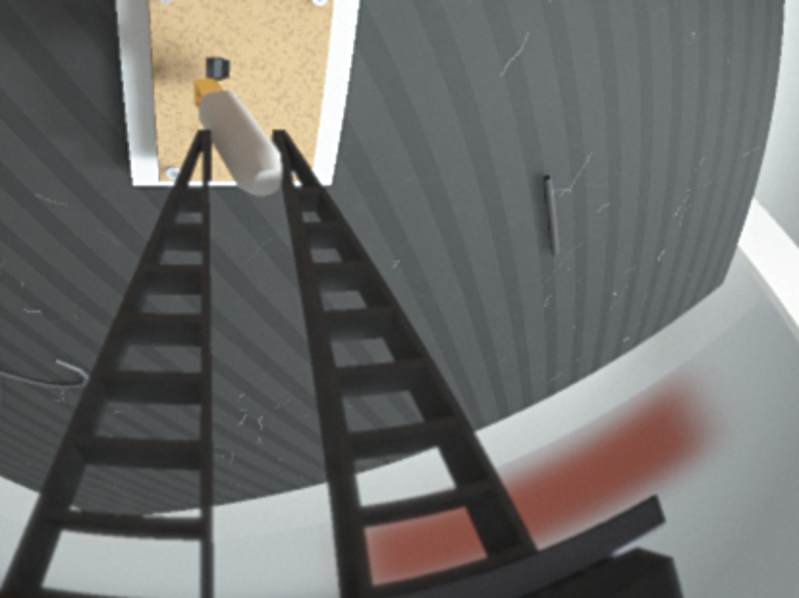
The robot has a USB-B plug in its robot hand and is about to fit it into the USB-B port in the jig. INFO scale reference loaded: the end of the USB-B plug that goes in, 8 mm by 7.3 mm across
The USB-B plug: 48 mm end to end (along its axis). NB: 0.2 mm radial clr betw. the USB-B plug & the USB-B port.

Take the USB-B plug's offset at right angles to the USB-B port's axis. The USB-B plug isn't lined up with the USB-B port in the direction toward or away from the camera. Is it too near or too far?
Too far

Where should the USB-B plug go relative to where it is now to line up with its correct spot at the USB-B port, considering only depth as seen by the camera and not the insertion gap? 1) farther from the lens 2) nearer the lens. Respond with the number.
2

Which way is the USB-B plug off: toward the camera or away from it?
Away from the camera, 2.8 mm.

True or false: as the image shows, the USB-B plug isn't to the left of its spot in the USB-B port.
False

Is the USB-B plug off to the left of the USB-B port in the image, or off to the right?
It's off to the left.

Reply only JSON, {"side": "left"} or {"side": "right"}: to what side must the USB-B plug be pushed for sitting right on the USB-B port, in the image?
{"side": "right"}

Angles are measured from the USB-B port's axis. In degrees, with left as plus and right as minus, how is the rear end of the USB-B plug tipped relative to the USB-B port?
-17°

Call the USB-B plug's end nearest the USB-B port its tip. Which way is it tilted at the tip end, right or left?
left

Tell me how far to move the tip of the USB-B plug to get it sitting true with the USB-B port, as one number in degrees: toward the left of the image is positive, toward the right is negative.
-17°
